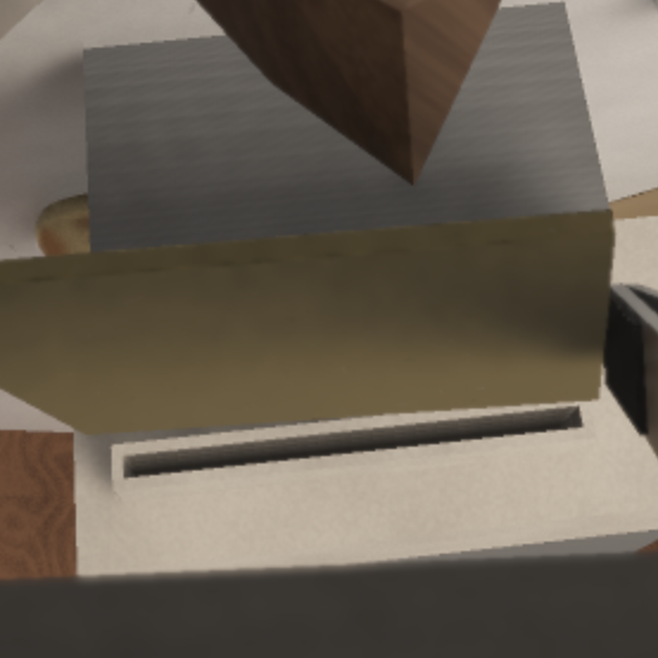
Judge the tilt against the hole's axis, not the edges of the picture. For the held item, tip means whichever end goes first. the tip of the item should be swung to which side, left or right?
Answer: left

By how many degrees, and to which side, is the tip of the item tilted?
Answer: 9° to the right

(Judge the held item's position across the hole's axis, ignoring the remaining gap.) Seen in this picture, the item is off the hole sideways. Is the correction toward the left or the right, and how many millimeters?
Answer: Toward the right, 3.1 mm

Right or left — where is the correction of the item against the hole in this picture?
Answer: Right

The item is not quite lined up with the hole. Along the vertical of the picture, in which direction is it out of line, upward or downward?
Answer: Downward

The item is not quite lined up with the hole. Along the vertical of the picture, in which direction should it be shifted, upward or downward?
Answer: Upward

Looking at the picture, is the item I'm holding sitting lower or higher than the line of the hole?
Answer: lower

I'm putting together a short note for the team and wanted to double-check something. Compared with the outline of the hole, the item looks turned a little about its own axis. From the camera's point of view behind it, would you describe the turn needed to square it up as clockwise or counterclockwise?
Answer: Counterclockwise

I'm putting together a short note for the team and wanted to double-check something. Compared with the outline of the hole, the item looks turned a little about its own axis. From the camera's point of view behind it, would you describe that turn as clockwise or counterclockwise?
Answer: Clockwise

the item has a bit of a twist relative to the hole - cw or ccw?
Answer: cw
